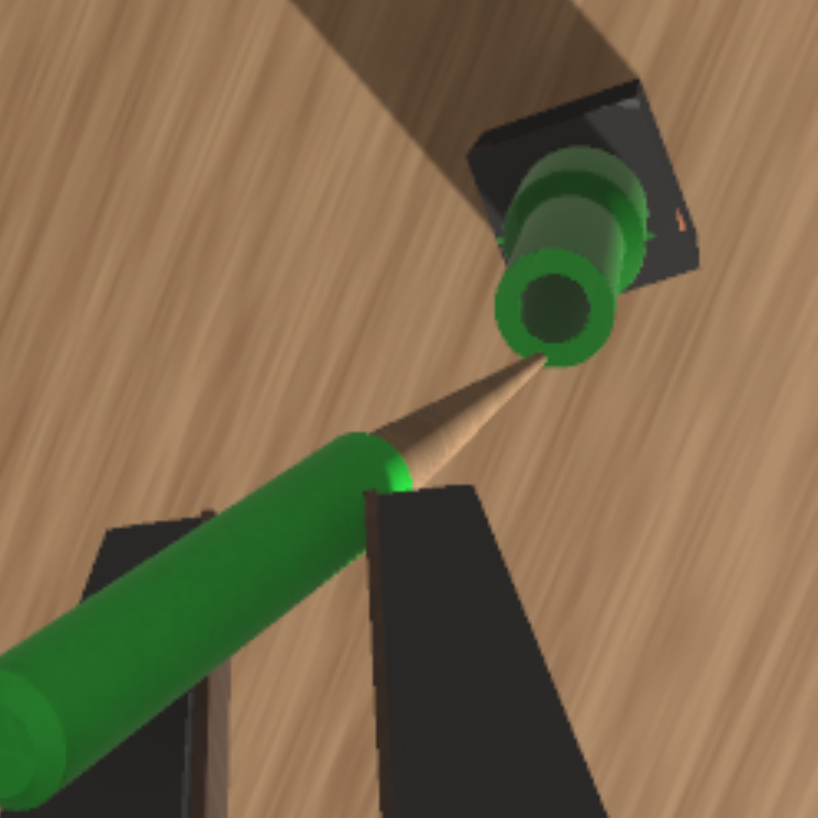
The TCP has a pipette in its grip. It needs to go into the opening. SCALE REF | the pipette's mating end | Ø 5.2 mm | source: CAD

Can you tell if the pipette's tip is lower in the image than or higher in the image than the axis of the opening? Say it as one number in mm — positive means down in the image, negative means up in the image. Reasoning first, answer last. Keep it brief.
Leading end at (539, 358), opening at (554, 308)
Gap along the axis ≈ 20.6 mm
Pushed straight in, it lands at (553, 308)
Its miss has a component of 0.0 px up in the image
Scale that way ≈ 11.59 px/mm
Offset = 0.0 / 11.59 = 0.0 mm
Answer: 0.0

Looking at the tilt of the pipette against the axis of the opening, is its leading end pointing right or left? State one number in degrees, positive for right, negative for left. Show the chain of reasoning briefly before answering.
Leading end at (539, 358)
50 mm back along its center line: (245, 568)
If it were straight, that would be at (485, 552)
The difference has a component of 245.1 px left
At about 18.12 px/mm, that's 245.1 / 18.12 = 13.5 mm
Its tail end leans asin(13.5 / 50) = 16° that way, so its leading end points right
Answer: +16

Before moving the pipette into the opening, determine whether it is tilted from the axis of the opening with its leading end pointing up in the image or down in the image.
up

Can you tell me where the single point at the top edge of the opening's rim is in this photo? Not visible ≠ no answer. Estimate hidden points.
(554, 273)

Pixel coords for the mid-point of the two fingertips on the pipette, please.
(296, 533)

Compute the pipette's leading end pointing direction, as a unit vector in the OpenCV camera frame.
[0.46, -0.08, 0.89]

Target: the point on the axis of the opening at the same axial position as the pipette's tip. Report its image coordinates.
(540, 358)
